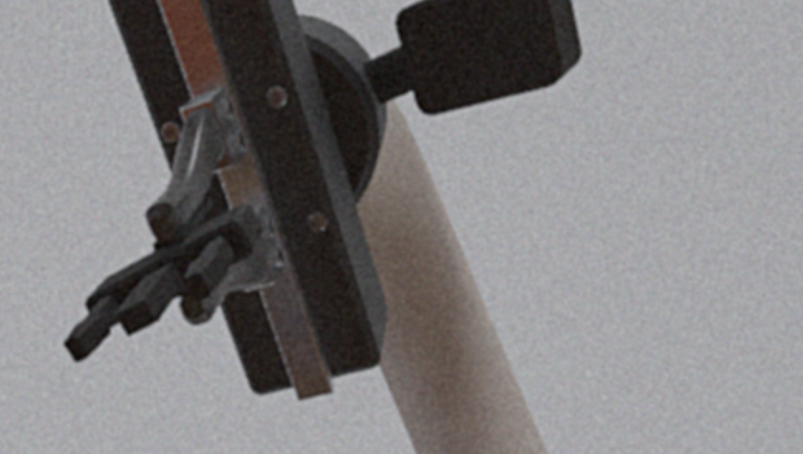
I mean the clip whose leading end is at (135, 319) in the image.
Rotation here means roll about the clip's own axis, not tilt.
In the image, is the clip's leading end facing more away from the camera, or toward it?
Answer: toward

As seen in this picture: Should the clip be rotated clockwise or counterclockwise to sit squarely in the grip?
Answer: clockwise

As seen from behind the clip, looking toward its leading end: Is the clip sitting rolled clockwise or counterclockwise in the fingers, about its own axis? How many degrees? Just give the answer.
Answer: clockwise, 11°
